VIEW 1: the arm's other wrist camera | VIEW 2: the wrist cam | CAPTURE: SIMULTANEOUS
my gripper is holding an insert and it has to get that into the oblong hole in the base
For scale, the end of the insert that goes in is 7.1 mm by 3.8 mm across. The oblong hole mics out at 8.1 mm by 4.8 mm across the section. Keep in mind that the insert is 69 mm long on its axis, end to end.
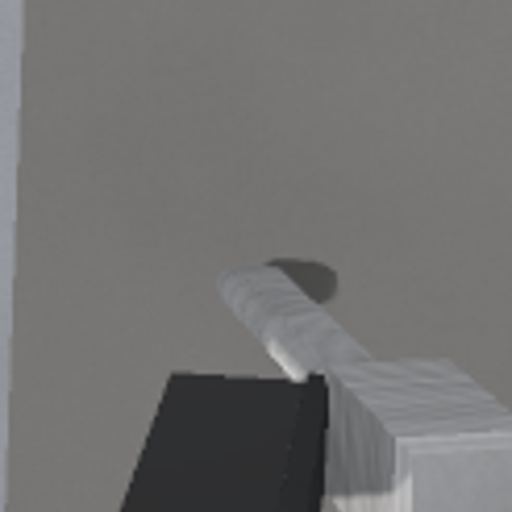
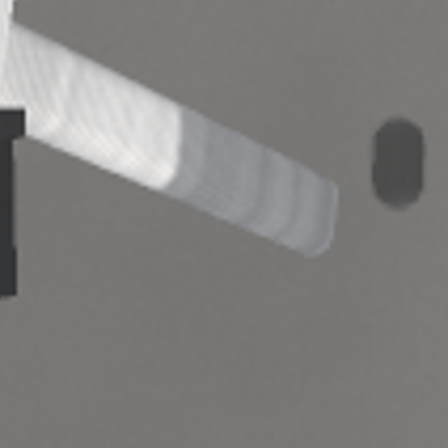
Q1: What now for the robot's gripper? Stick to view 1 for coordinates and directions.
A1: Swing the insert's back end 16 degrees left and 15 degrees away from the camera, pivoting on its leading end. Twist it 3 degrees clockwise, as seen from its back end. Move the insert 4.6 mm right and 3.3 mm away from the camera. Then slide it straight in.
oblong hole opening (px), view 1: (298, 283)
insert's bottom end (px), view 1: (251, 284)
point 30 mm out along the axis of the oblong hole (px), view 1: (268, 414)
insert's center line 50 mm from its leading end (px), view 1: (390, 428)
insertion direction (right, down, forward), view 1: [-0.03, -0.37, 0.93]
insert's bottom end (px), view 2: (316, 215)
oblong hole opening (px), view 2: (396, 163)
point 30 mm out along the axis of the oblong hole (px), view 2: (278, 185)
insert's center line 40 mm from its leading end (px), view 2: (26, 81)
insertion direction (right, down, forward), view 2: [0.18, 0.01, 0.98]
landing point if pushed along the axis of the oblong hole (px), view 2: (355, 206)
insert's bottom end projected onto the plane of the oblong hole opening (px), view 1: (262, 244)
